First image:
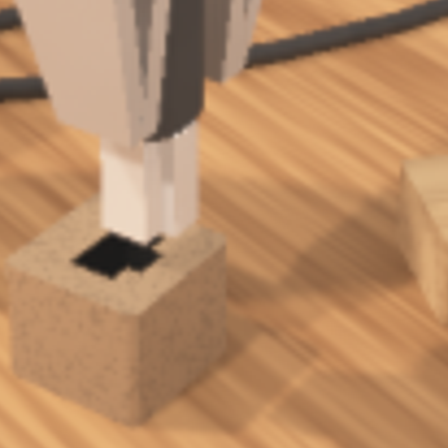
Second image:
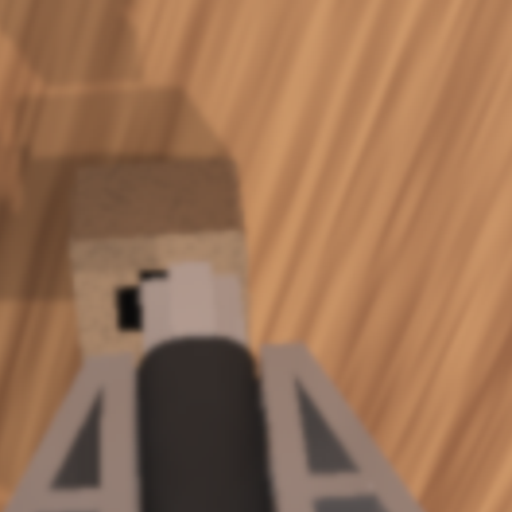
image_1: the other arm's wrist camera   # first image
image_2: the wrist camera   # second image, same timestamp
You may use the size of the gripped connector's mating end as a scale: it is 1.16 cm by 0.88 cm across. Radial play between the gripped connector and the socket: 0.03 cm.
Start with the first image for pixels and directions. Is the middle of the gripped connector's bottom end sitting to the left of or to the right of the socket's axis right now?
right
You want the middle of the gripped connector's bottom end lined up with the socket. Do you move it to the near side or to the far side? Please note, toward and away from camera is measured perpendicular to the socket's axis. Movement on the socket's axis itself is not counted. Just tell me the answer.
far side
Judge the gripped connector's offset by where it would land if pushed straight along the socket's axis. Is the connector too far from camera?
No
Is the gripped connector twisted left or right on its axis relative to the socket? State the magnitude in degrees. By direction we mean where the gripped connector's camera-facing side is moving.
0°
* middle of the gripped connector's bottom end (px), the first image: (151, 216)
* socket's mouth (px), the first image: (117, 249)
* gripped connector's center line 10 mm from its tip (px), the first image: (150, 149)
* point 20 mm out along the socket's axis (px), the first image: (115, 121)
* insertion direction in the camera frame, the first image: [0.00, 0.90, 0.44]
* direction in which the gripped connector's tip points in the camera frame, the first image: [0.01, 0.90, 0.44]
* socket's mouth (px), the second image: (163, 307)
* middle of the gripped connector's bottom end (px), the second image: (191, 299)
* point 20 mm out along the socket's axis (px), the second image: (166, 403)
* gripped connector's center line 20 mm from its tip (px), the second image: (198, 402)
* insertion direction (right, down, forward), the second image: [-0.02, -0.63, 0.78]
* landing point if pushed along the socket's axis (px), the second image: (188, 251)
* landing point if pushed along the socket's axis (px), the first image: (151, 283)
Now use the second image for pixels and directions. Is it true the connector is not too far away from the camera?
Yes
